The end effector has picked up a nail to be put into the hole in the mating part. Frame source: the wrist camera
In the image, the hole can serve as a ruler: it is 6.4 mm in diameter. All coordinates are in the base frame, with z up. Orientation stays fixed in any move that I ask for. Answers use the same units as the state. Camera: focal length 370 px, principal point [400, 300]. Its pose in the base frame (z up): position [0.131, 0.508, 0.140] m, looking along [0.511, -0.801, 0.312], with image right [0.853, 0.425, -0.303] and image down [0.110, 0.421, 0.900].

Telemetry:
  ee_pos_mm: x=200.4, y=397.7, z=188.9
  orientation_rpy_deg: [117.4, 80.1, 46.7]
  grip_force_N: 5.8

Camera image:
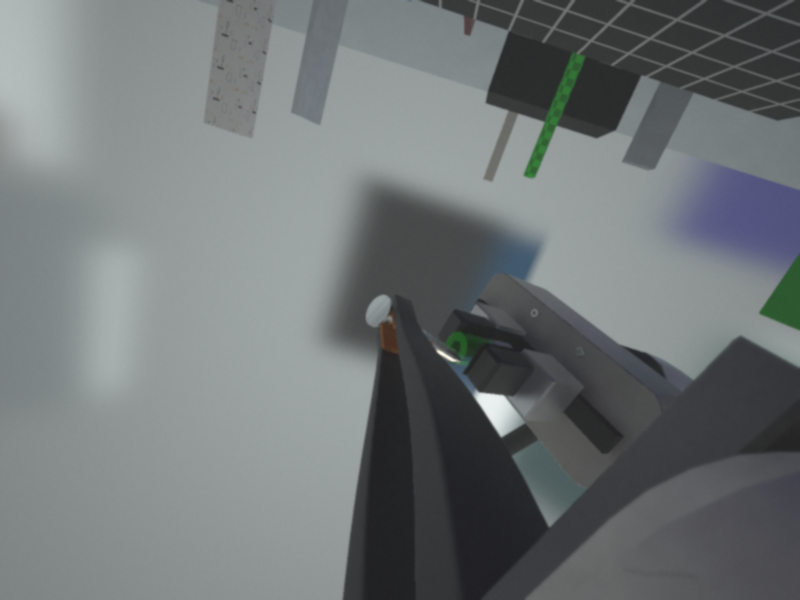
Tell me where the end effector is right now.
x=200.4, y=397.7, z=188.9
